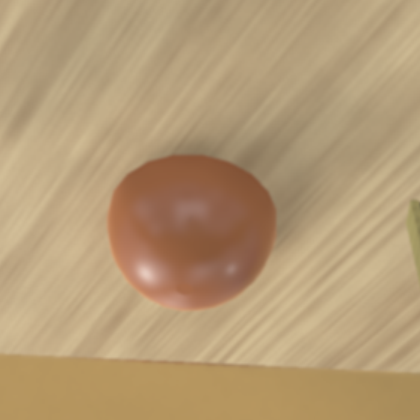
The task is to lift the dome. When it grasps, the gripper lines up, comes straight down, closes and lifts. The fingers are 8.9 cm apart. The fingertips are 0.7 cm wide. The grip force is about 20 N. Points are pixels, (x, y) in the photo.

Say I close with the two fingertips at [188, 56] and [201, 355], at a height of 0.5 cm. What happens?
It's held firmly, and lifts cleanly.
